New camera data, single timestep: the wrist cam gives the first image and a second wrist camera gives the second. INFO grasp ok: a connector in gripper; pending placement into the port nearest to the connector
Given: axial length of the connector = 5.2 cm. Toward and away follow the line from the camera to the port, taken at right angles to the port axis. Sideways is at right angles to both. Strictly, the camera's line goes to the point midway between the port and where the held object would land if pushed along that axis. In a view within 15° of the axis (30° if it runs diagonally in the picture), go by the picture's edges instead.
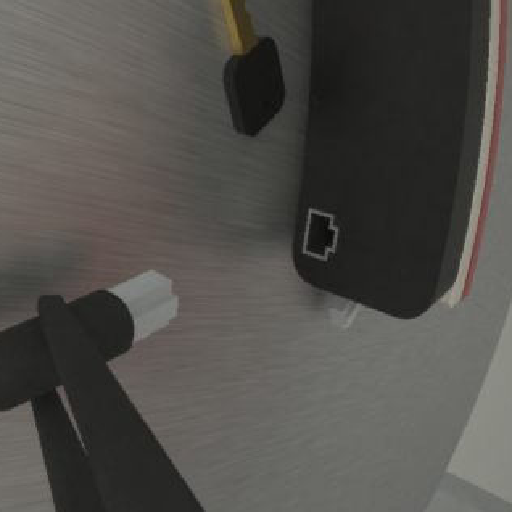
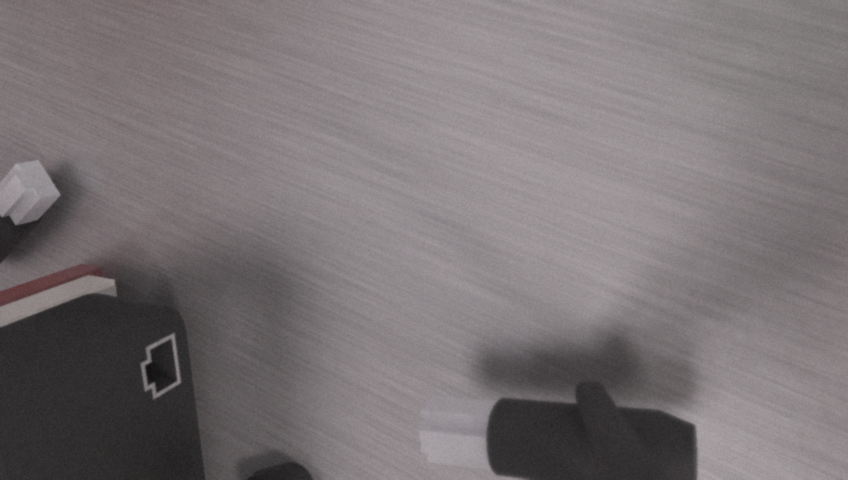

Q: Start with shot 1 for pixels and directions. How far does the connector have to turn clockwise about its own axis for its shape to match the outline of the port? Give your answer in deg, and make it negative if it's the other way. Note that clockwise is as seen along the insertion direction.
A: -2

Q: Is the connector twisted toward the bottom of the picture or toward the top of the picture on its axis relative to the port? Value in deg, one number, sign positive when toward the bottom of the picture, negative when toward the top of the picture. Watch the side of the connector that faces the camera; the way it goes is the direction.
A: 2

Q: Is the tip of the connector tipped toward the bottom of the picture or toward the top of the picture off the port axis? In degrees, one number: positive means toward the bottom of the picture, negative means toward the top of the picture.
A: -6

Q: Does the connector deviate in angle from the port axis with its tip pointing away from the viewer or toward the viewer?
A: Toward

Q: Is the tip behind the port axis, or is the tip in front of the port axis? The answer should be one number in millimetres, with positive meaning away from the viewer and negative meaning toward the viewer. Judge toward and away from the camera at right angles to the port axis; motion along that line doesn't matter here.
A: -0.1
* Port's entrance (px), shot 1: (318, 234)
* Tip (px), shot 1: (160, 296)
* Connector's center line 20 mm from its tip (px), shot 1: (95, 329)
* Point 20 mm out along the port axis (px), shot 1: (285, 247)
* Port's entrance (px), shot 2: (163, 365)
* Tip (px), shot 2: (430, 428)
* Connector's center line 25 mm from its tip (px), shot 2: (547, 440)
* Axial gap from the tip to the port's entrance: 75.0 mm
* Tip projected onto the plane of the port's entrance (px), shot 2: (162, 364)
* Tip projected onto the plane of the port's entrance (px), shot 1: (319, 236)

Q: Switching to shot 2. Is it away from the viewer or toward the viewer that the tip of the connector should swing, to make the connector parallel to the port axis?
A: Toward

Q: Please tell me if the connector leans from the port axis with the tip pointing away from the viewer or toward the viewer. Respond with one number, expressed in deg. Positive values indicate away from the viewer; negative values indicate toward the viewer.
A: 4

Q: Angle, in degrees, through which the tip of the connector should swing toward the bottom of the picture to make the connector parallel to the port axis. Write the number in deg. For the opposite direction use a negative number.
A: -7

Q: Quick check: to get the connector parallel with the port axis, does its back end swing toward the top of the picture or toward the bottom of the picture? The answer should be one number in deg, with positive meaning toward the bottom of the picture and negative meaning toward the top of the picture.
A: 7
